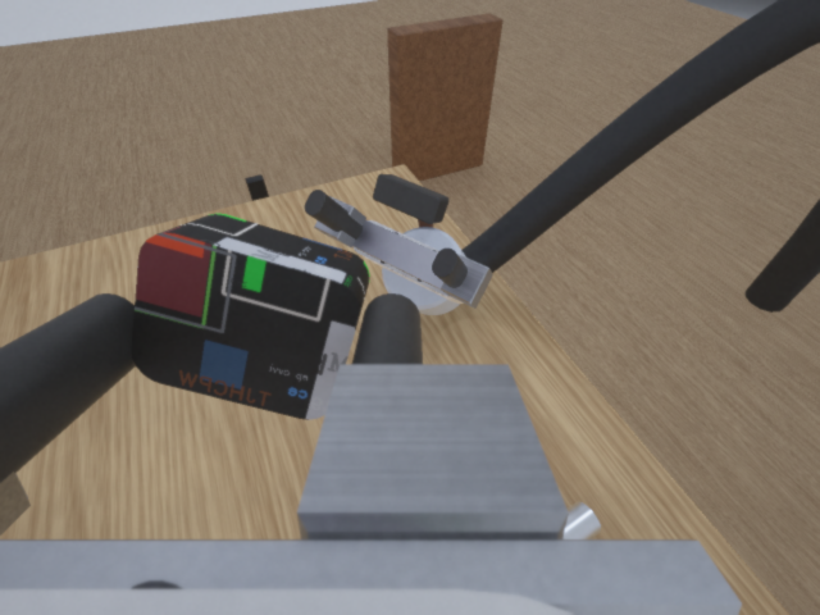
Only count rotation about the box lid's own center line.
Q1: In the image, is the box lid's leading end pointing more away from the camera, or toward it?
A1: Away

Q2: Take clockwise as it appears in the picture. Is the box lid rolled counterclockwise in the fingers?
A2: No
